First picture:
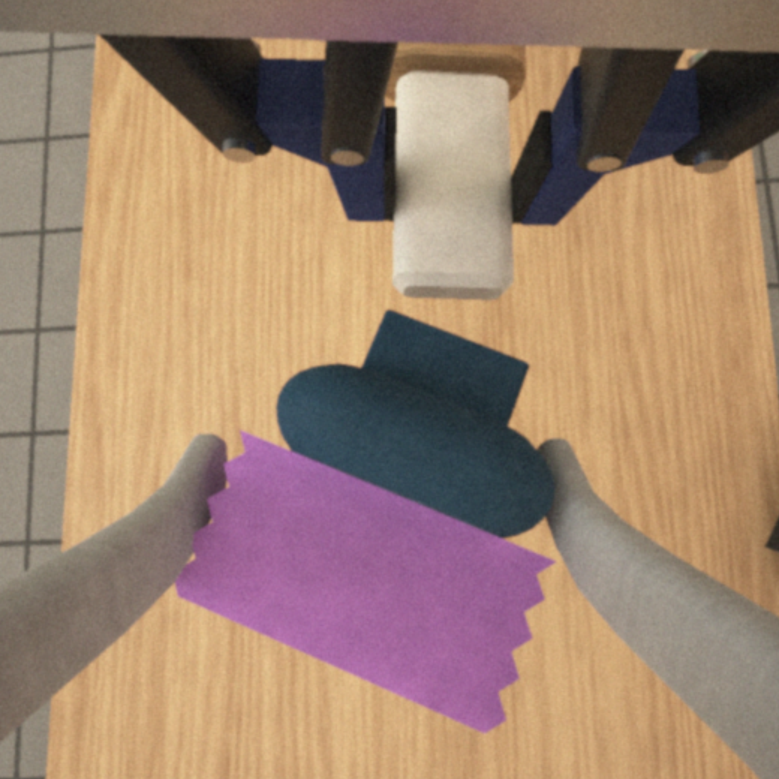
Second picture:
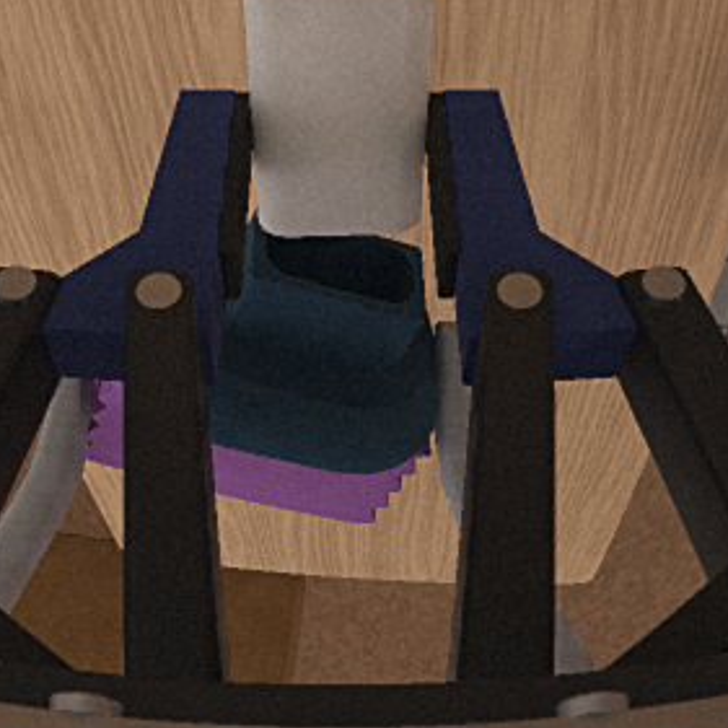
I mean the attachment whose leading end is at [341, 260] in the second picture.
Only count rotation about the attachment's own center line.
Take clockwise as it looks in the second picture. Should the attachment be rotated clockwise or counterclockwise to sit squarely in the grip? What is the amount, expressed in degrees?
0°
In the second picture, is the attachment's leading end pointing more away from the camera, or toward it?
toward
